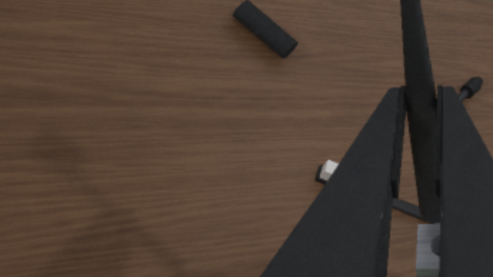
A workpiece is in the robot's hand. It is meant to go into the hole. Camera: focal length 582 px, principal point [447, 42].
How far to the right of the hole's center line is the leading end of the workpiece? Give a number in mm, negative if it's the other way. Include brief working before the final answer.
Leading end at [434, 219], hole at [448, 245]
Gap along the axis ≈ 2.3 mm
Pushed straight in, it lands at [435, 223]
Its miss has a component of 12.5 px left
Scale that way ≈ 3.41 px/mm
Offset = 12.5 / 3.41 = 3.7 mm
Answer: -3.7

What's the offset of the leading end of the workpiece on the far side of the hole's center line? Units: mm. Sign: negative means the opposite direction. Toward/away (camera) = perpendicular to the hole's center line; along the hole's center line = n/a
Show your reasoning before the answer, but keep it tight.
Leading end at [434, 219], hole at [448, 245]
Gap along the axis ≈ 2.3 mm
Pushed straight in, it lands at [435, 223]
Its miss has a component of 22.3 px to the far side
Scale that way ≈ 2.9 px/mm
Offset = 22.3 / 2.9 = 7.7 mm
Answer: 7.7

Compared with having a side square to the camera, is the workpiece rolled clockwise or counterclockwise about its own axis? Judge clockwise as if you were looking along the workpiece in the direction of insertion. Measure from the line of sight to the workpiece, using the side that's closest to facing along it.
clockwise

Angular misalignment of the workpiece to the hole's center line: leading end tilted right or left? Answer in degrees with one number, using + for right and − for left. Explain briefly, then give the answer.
Leading end at [434, 219]
50 mm back along its center line: [420, 86]
If it were straight, that would be at [425, 91]
The difference has a component of 5.7 px left
At about 4.05 px/mm, that's 5.7 / 4.05 = 1.4 mm
Its back end leans asin(1.4 / 50) = 2° that way, so its leading end points right
Answer: 2

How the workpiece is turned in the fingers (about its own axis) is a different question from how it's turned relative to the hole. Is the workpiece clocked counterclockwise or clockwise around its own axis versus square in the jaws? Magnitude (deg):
0 degrees

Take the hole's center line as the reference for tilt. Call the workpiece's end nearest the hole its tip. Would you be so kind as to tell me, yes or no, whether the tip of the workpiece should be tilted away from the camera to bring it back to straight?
Yes

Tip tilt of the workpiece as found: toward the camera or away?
As found, the tip is tilted 2° toward the camera.

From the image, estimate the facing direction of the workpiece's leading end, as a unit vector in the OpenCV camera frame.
[0.06, 0.83, 0.56]
